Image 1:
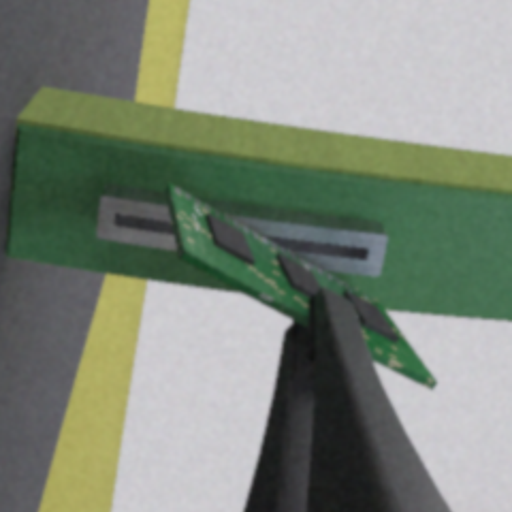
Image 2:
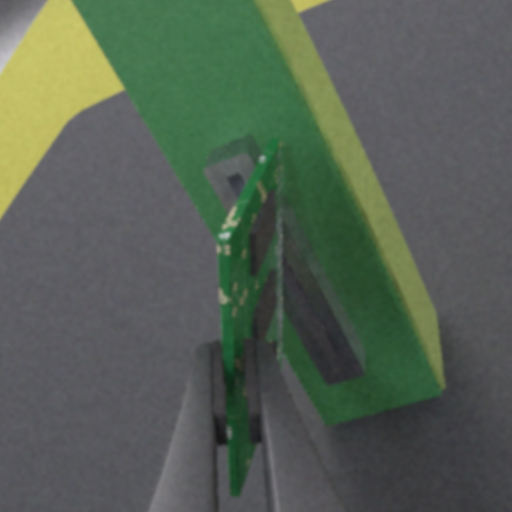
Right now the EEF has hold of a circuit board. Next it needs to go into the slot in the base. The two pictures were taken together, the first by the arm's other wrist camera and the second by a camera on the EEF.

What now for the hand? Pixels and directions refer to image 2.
Swing the circuit board's back end 7.0 degrees right and 3.7 degrees farther from the camera, pivoting on its leading end. Roll it 24.3 degrees counterclockwise, as seen from its back end. Shift the circuit board 0.0028 m right and 0.0053 m farther from the camera. Then guide it straight in.
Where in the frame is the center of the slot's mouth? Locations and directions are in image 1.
(242, 238)
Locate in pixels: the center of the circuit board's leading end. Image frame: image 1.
(275, 248)
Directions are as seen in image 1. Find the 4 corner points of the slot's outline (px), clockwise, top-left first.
(115, 213), (369, 248), (367, 260), (113, 225)
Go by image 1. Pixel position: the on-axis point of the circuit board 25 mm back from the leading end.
(302, 301)
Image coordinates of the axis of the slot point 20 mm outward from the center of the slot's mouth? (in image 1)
(243, 285)
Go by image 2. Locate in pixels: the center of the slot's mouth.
(291, 280)
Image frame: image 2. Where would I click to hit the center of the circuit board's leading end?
(277, 261)
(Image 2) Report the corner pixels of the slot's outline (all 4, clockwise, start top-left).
(225, 177), (239, 172), (346, 369), (334, 372)
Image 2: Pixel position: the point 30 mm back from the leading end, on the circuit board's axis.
(237, 364)
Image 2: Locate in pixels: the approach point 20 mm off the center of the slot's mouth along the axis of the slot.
(283, 354)
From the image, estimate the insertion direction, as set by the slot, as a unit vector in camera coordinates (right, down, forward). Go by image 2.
[0.13, -0.60, 0.79]
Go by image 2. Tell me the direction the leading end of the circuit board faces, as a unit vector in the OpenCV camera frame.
[0.24, -0.53, 0.81]
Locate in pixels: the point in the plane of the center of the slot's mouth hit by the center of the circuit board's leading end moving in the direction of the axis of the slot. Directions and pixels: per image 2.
(278, 254)
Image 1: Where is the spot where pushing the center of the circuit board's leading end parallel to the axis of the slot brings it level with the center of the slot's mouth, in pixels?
(274, 244)
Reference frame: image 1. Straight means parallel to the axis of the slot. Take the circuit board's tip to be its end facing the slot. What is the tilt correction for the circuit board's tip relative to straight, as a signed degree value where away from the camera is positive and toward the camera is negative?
-2.6°
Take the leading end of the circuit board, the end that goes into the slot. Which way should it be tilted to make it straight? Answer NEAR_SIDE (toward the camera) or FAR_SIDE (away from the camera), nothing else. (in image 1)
NEAR_SIDE
